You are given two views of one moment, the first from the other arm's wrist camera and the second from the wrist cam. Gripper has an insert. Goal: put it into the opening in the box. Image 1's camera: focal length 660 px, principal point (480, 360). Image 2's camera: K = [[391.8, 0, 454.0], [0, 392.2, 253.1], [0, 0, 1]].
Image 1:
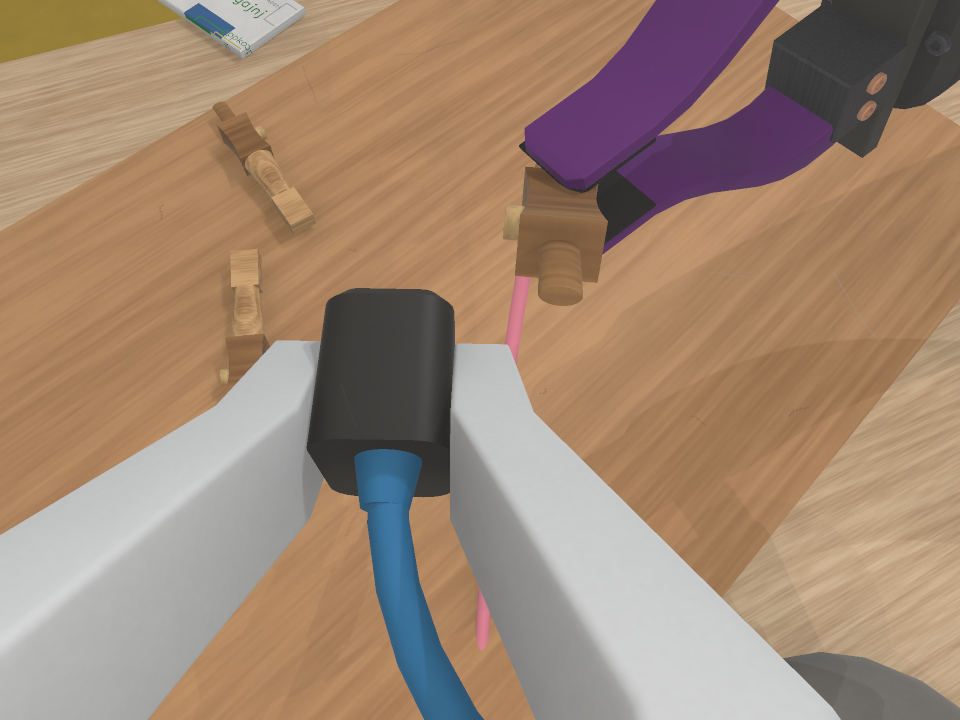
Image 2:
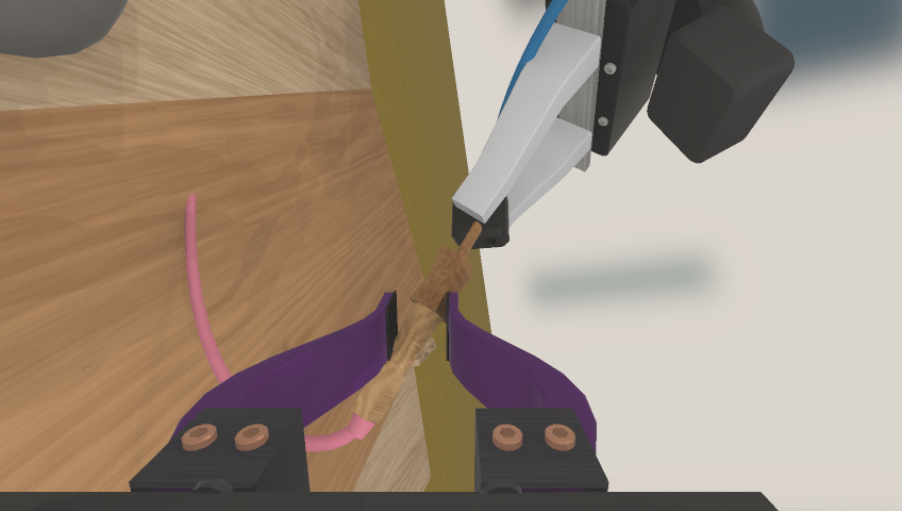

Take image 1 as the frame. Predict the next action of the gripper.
Tilt the insert's tail end 5.0 degrees left and 27.6 degrees toward the camera, pivoting on its tip. Move the insert 22.7 mm left and 1.4 mm toward the camera. Then guide it straight in.
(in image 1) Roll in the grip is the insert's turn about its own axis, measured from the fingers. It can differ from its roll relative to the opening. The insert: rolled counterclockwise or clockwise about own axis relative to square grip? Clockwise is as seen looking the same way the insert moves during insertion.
counterclockwise
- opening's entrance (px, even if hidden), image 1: (399, 309)
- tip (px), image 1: (560, 296)
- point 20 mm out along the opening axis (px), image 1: (407, 197)
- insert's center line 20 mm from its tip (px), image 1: (559, 237)
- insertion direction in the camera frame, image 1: [-0.01, 0.89, -0.46]
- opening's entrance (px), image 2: (490, 241)
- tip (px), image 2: (478, 225)
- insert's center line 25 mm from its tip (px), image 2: (445, 281)
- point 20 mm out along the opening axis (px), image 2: (491, 285)
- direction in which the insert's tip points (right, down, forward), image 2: [0.49, -0.82, 0.30]
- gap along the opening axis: 3.3 mm
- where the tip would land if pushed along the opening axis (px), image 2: (478, 218)
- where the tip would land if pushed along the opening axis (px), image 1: (561, 316)
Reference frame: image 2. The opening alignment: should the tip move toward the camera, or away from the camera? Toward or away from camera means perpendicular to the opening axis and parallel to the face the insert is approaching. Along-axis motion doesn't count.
away
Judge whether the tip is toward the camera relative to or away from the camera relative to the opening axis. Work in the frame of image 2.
toward
